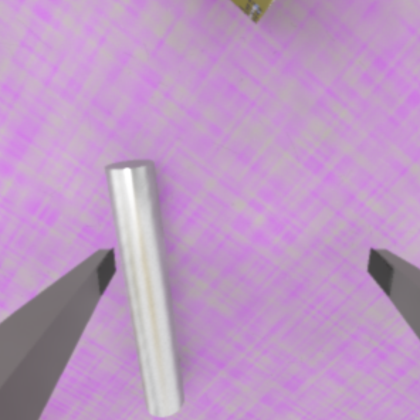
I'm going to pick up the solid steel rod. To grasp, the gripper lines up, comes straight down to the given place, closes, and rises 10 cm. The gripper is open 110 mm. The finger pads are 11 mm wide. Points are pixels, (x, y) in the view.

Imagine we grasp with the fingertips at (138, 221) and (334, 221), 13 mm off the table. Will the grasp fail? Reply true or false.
true
